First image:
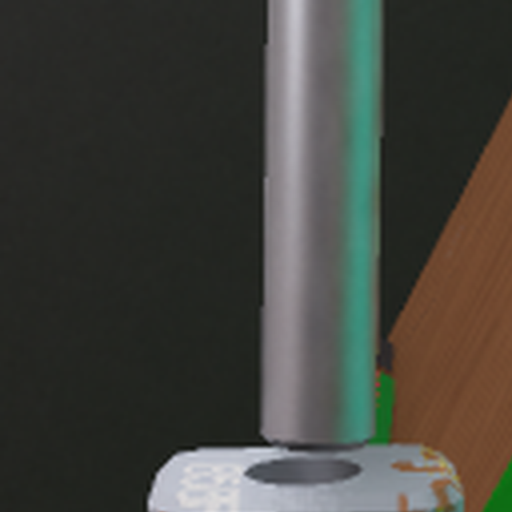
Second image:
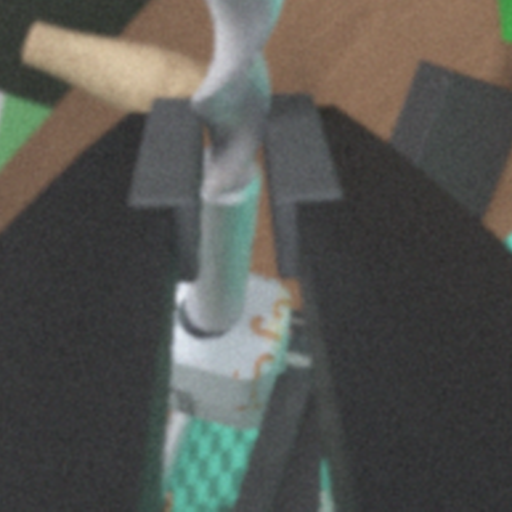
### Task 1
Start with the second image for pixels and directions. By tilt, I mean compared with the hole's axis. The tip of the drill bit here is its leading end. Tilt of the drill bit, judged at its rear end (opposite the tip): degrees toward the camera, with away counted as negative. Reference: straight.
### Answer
-2.2°
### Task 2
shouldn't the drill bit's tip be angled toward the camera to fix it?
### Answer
no
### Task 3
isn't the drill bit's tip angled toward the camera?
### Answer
yes
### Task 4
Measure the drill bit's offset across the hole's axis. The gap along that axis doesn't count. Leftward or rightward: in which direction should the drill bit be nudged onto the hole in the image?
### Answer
Leftward
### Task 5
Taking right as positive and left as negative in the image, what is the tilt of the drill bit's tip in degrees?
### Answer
-3.6°
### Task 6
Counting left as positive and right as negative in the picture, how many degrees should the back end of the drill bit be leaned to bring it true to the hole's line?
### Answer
3.6°
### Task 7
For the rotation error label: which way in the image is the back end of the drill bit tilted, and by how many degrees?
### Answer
Right, 3.6°
